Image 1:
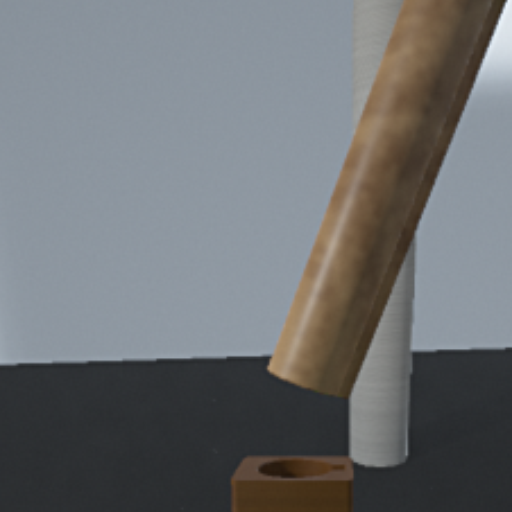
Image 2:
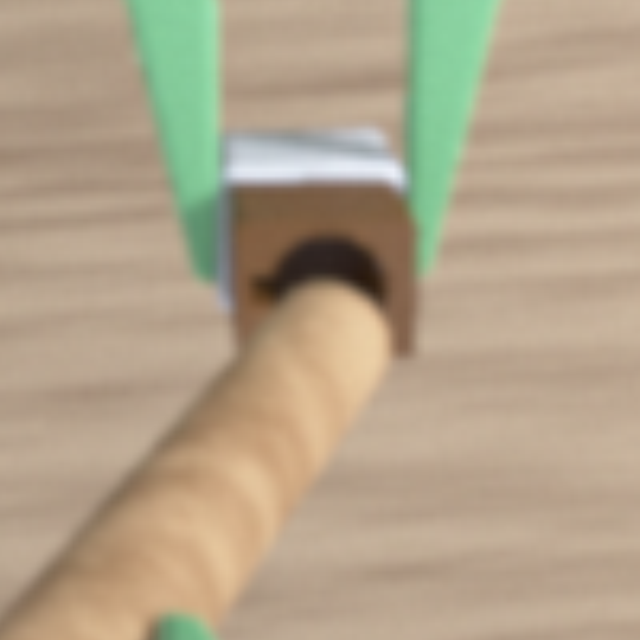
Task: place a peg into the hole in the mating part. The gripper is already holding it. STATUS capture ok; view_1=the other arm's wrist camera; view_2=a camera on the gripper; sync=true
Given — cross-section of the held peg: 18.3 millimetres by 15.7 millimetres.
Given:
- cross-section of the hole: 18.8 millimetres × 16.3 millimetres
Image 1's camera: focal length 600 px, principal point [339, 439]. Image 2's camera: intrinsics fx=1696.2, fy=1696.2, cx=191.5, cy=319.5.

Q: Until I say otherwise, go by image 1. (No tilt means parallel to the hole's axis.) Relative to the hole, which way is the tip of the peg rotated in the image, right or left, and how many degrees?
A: Left, 21 degrees
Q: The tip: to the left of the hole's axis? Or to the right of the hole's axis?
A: Right
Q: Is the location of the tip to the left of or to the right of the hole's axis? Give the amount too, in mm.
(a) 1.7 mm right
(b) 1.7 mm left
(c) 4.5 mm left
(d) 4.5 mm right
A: a
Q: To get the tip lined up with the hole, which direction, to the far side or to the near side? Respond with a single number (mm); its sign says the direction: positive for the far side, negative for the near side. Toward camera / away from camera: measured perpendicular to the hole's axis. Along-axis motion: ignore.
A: -0.6
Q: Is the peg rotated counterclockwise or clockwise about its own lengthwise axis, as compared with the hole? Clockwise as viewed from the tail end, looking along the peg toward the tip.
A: Counterclockwise
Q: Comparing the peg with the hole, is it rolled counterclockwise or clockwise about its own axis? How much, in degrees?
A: Counterclockwise, 17°
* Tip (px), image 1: [302, 383]
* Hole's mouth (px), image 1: [295, 467]
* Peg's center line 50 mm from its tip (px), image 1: [391, 148]
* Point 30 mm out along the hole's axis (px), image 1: [293, 327]
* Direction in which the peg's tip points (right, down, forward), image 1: [-0.36, 0.92, 0.17]
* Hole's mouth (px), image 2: [327, 291]
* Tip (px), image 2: [328, 343]
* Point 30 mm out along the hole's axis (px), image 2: [352, 370]
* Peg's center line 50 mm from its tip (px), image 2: [193, 518]
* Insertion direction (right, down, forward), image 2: [-0.03, -0.33, 0.94]
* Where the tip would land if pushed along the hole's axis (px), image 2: [314, 296]
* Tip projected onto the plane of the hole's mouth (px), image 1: [303, 466]
